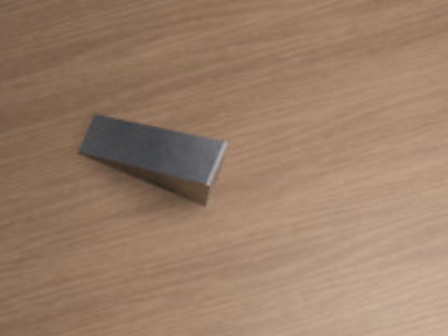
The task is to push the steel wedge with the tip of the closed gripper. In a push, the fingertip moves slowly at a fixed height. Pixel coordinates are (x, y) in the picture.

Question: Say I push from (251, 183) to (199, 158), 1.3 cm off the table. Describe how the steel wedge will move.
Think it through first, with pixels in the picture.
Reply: In the picture, it goes mostly left.
The center of mass is at (168, 160).
The push's line passes above the center of mass.
Pushing left, above the center of mass, turns it counterclockwise.
Answer: It slides, and turns counterclockwise by about 10° (seen from above).
